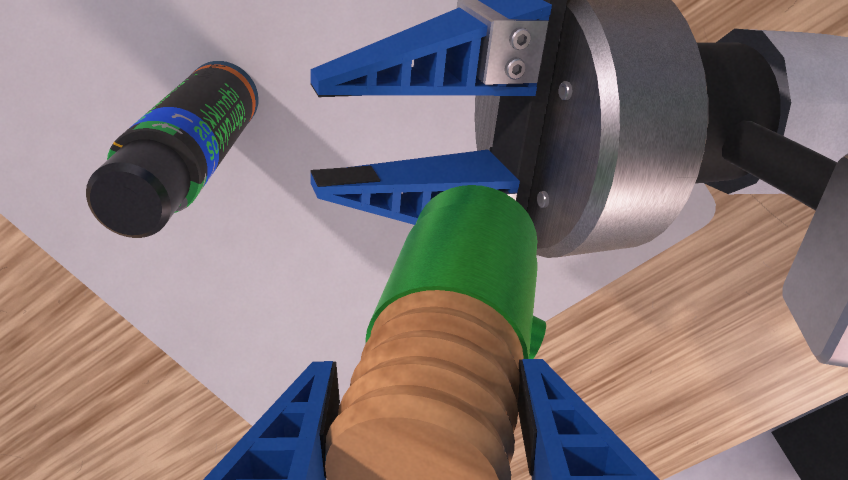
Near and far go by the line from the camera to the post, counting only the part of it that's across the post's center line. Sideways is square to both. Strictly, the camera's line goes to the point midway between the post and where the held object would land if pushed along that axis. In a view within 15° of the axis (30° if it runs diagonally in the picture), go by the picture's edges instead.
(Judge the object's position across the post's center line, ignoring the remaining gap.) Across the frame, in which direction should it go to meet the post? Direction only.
left

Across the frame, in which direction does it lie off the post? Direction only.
right

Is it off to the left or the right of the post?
right

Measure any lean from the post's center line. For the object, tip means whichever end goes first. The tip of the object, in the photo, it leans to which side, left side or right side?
right

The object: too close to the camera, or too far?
Too close

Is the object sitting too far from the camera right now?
No

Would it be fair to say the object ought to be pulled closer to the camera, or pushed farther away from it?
pushed

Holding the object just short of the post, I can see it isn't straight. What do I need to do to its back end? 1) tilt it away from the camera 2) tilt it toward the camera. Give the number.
2
